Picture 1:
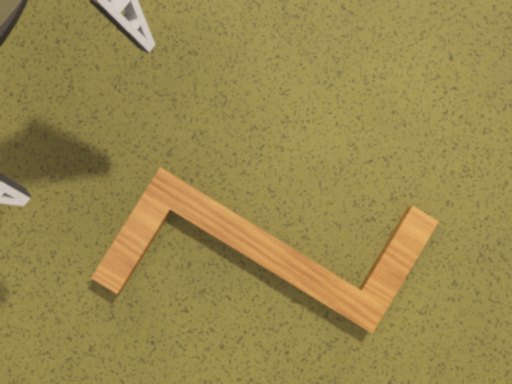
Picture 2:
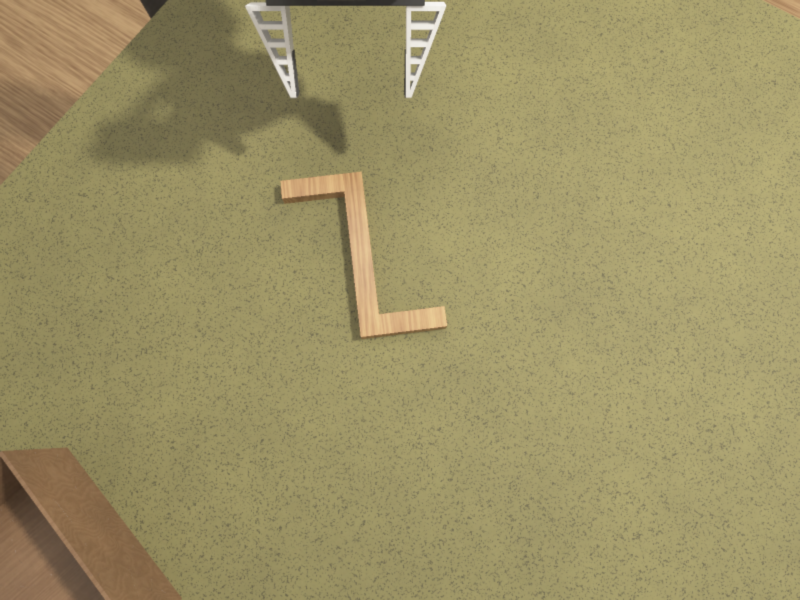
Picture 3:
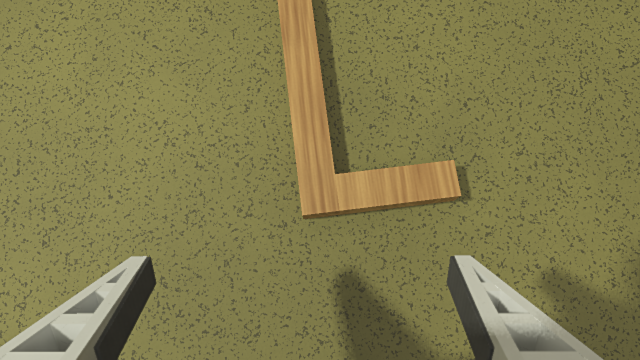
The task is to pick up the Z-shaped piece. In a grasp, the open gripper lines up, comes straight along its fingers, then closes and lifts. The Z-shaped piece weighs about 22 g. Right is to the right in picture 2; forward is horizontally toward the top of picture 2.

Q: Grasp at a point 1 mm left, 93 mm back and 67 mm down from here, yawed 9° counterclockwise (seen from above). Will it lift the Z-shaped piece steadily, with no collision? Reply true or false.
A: true
